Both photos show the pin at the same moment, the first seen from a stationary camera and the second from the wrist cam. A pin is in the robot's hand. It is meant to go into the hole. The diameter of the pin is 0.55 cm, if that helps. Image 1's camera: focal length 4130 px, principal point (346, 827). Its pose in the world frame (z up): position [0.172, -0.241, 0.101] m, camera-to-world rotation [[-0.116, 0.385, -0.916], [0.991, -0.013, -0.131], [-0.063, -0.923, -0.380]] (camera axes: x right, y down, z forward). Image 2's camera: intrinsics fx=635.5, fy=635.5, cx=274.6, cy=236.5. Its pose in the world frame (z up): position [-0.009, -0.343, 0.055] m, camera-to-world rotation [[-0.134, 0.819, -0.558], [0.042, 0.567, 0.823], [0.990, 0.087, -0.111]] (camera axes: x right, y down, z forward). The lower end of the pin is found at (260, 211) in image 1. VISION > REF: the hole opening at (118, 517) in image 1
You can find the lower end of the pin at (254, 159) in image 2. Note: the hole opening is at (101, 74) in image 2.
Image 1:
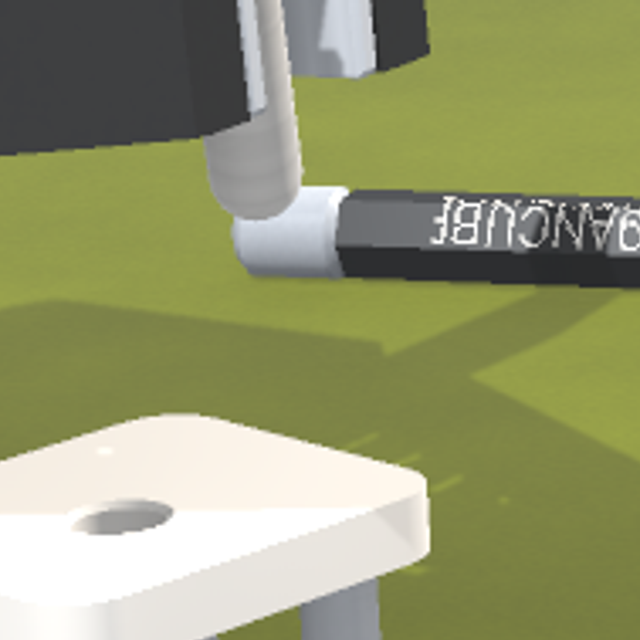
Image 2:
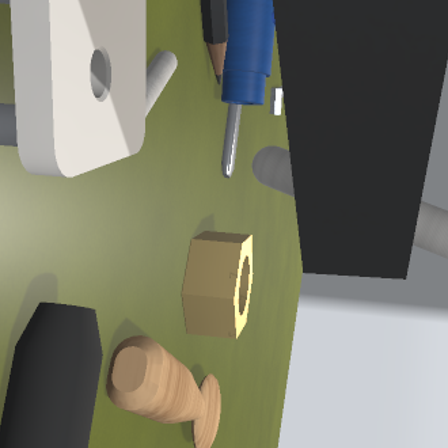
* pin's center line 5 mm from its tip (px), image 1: (251, 141)
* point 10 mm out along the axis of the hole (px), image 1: (104, 361)
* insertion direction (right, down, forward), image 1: [0.06, 0.92, 0.38]
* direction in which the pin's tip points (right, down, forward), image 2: [-0.88, -0.38, 0.30]
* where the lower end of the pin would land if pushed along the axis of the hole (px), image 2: (115, 149)
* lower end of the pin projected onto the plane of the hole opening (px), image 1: (283, 529)
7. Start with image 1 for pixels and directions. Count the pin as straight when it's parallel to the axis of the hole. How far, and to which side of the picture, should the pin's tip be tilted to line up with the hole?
3° to the left
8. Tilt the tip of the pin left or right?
Left
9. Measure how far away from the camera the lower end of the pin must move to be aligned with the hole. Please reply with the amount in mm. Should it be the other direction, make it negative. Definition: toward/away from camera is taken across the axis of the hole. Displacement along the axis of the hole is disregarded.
5
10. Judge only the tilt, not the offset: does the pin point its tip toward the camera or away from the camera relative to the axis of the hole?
away
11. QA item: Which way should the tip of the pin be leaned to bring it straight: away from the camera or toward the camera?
The tip should be leaned 21° toward the camera.
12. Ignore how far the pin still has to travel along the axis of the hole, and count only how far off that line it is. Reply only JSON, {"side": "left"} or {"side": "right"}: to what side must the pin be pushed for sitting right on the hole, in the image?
{"side": "left"}
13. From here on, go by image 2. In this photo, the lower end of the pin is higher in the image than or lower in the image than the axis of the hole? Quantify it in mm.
lower, 10 mm
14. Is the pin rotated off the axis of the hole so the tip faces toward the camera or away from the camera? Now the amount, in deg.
away, 15°
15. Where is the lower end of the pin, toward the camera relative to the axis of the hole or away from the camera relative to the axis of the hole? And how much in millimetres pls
away, 6 mm
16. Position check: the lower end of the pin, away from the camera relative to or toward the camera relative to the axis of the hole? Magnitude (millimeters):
away, 6 mm
